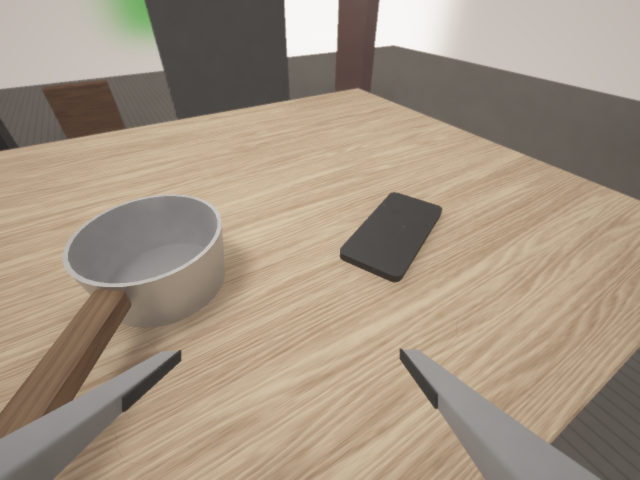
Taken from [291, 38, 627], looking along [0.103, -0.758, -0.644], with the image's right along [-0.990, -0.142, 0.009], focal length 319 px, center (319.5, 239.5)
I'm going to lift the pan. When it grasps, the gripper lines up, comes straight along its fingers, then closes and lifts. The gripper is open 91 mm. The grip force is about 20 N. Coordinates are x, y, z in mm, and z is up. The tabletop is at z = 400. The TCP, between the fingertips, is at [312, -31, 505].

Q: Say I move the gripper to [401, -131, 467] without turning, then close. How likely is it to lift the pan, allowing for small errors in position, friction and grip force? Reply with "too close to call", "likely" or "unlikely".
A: unlikely
